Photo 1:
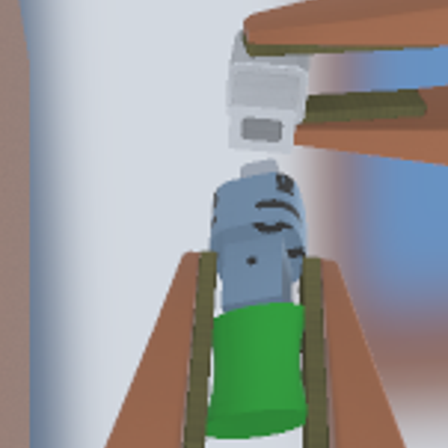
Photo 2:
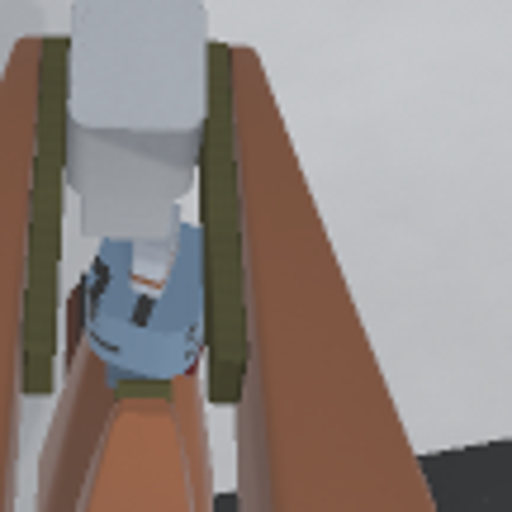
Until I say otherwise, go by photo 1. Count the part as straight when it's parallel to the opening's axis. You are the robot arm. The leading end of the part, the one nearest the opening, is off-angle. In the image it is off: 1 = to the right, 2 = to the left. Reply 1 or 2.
2
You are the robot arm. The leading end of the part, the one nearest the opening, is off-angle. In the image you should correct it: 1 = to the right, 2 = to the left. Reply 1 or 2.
1
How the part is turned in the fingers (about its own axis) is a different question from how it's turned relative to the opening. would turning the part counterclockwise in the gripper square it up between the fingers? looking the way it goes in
no
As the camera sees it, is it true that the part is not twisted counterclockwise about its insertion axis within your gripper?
No
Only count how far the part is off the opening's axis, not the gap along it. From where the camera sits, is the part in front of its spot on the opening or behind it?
behind
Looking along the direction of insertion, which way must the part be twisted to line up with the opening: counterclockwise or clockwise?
clockwise
